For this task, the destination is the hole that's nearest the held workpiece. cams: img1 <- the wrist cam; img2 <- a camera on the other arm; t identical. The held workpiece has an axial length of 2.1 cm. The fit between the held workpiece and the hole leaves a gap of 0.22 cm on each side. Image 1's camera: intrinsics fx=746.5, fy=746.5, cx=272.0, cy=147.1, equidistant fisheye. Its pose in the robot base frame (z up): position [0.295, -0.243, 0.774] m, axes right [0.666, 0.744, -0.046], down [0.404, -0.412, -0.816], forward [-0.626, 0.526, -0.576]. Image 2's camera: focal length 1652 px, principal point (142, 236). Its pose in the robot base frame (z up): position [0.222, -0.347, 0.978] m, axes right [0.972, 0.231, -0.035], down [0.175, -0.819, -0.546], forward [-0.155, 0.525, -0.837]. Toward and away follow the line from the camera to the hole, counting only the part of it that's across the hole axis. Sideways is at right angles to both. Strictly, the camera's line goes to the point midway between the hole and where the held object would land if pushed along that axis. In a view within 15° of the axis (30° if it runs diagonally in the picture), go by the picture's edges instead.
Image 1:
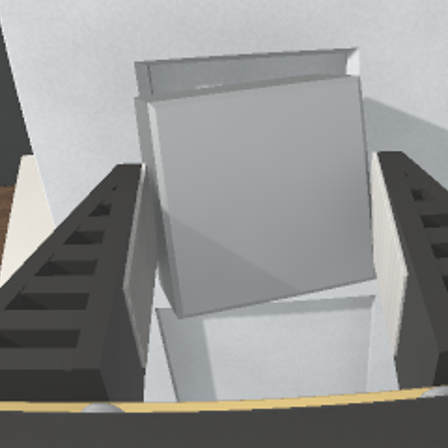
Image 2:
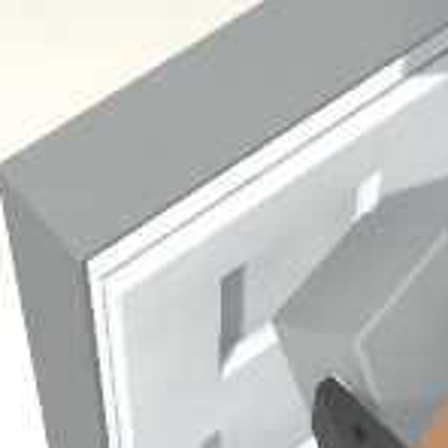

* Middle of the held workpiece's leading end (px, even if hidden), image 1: (237, 177)
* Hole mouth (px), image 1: (253, 147)
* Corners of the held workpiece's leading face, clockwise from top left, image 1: (138, 101), (311, 78), (328, 245), (163, 276)
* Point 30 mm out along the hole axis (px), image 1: (257, 254)
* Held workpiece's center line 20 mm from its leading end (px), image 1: (269, 197)
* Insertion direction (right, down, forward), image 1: [-0.04, -0.57, 0.82]
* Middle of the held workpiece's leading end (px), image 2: (338, 325)
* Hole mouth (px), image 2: (298, 278)
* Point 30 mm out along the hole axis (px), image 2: (397, 380)
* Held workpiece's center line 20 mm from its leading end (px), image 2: (422, 347)
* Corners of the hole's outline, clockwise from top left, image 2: (228, 278), (373, 180), (359, 277), (227, 370)
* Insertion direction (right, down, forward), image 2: [-0.60, -0.66, 0.45]
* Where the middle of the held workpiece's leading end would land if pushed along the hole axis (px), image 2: (288, 273)
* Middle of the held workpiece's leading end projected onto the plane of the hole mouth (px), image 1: (237, 128)
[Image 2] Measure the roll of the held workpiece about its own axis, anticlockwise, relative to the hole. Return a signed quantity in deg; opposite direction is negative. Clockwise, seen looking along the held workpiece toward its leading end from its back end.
-1.0
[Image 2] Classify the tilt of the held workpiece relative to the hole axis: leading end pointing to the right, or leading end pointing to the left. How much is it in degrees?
Left, 25.1°
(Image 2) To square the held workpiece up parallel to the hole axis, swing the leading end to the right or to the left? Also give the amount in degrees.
Right, 25.1°
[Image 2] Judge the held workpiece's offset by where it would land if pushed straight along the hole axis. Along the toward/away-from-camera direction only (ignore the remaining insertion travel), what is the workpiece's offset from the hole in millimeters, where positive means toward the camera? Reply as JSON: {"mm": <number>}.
{"mm": 5.2}
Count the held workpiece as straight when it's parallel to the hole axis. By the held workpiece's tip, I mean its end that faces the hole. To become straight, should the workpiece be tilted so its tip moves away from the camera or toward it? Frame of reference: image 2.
It should be tilted so its tip moves toward the camera.
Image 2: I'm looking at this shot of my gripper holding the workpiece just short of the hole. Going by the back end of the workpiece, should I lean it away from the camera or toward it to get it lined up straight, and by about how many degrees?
Away from the camera, 19.6°
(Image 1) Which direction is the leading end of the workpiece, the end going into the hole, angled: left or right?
left
